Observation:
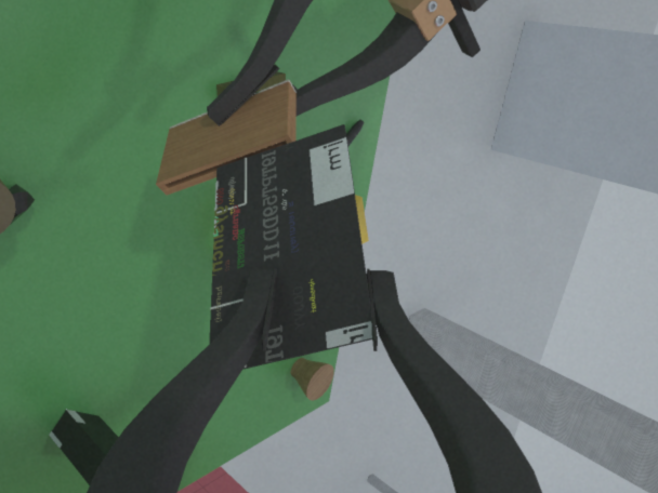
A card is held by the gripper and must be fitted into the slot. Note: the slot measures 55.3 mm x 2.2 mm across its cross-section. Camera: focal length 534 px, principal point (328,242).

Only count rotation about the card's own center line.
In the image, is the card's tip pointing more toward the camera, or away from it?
away
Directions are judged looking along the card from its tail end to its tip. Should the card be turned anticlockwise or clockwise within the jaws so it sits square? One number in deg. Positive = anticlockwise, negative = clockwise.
-21
